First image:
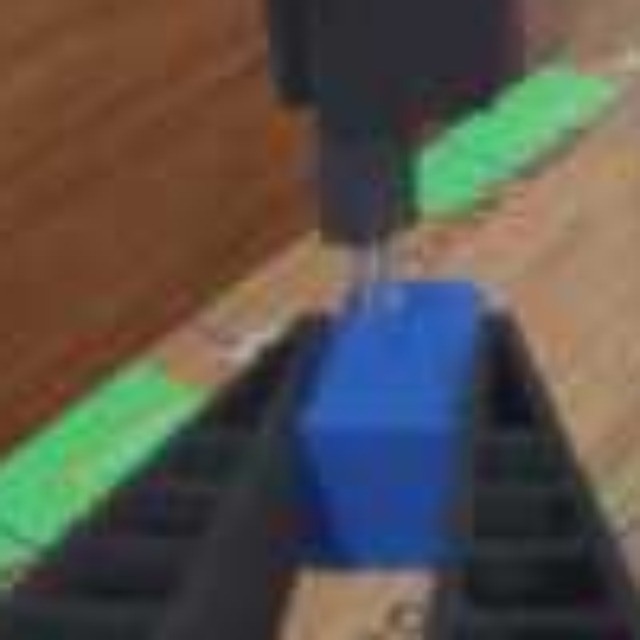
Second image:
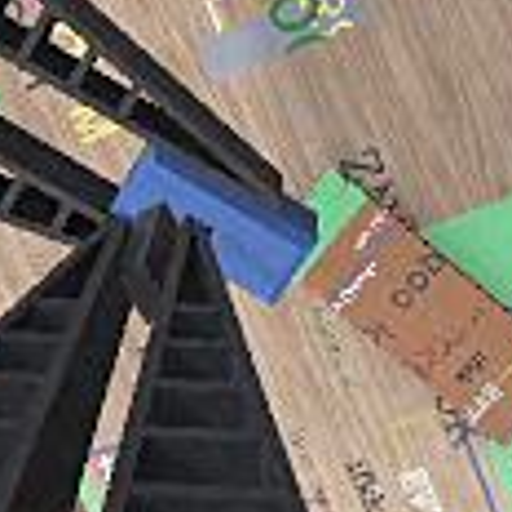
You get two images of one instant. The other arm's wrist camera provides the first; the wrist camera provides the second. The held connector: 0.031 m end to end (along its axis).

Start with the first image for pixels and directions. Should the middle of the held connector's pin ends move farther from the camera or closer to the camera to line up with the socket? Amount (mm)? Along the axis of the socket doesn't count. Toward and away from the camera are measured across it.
5.4 mm farther
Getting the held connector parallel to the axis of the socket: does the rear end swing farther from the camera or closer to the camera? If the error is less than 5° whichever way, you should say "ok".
ok
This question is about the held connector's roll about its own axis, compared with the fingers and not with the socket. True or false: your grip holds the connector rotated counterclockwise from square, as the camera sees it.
True
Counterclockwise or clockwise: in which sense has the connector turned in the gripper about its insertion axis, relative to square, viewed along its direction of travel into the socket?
Counterclockwise
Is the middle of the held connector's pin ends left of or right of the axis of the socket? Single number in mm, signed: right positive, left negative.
-2.0
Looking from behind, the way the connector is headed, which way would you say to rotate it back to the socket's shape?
Counterclockwise.
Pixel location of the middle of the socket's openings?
[400, 340]
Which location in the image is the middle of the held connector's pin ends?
[376, 315]
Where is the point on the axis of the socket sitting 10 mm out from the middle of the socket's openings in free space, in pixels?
[395, 235]
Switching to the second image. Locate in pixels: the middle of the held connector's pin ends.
[169, 211]
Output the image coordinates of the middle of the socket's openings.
[198, 225]
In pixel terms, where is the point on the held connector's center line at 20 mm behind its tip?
[154, 260]
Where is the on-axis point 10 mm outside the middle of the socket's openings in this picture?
[193, 248]
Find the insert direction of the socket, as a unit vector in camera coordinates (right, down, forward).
[-0.01, -0.37, 0.93]
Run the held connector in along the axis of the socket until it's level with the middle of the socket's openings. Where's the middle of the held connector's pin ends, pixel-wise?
[172, 201]
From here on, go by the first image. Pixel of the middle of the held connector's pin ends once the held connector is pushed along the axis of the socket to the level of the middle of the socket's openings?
[378, 365]
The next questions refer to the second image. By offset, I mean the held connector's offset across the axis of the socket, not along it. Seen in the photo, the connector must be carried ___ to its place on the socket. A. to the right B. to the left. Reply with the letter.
A
